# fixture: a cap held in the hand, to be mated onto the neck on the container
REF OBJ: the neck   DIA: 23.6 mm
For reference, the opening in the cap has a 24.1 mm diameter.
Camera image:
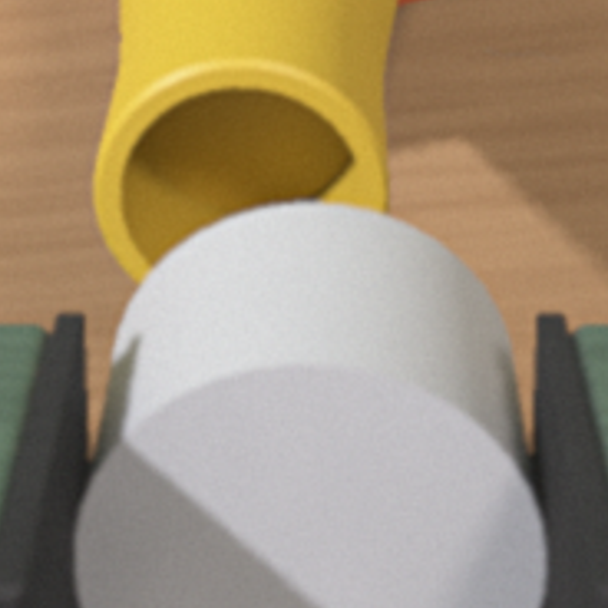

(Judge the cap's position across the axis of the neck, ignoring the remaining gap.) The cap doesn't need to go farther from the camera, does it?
No, it doesn't.

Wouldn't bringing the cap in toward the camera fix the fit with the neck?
Yes

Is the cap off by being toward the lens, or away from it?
Away from the lens, 4.9 mm.

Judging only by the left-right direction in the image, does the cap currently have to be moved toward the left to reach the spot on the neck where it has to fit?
Yes

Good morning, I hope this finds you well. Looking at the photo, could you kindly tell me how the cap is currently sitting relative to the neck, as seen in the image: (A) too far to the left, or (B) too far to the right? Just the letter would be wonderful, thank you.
B
